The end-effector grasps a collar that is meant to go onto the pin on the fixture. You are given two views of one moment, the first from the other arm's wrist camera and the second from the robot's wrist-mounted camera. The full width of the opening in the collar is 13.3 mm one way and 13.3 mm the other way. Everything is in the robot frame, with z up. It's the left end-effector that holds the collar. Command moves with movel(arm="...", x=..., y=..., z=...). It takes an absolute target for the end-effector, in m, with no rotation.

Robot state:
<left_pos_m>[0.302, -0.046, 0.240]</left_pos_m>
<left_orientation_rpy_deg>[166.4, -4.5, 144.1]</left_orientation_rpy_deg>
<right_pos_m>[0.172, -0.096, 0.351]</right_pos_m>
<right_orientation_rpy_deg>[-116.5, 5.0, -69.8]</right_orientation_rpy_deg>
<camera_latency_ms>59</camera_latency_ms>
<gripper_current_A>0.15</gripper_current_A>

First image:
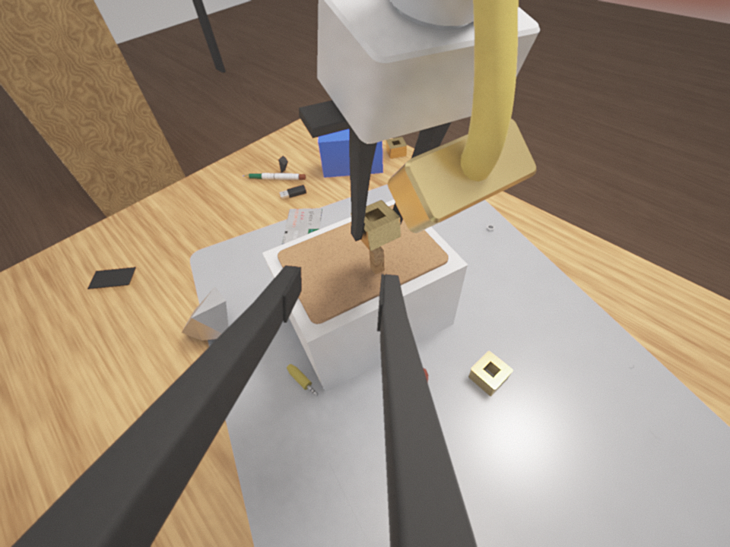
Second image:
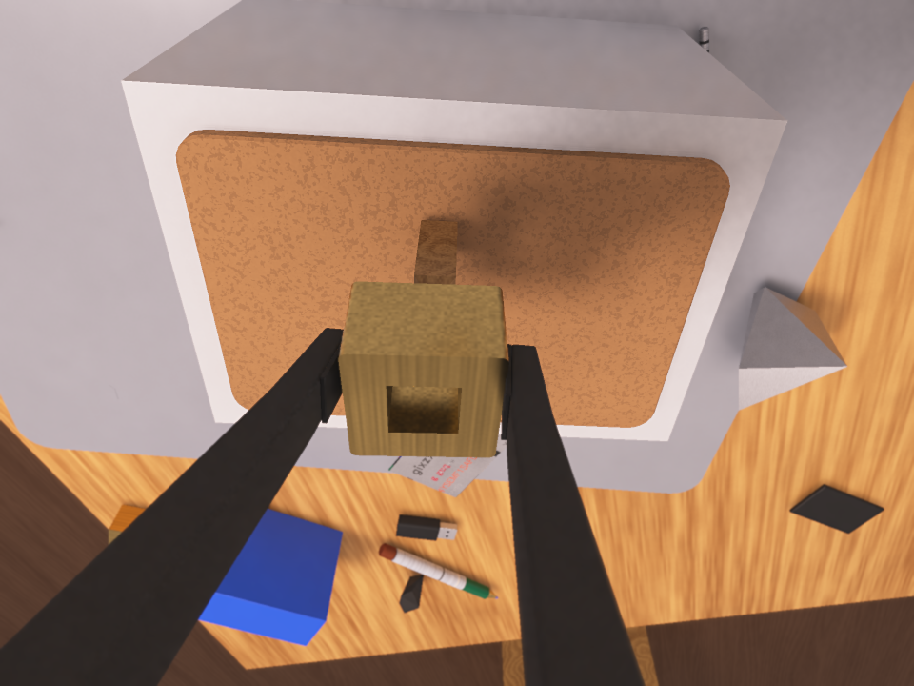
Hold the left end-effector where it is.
movel(arm="left", x=0.302, y=-0.046, z=0.240)
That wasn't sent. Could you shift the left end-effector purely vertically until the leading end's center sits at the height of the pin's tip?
movel(arm="left", x=0.302, y=-0.046, z=0.224)
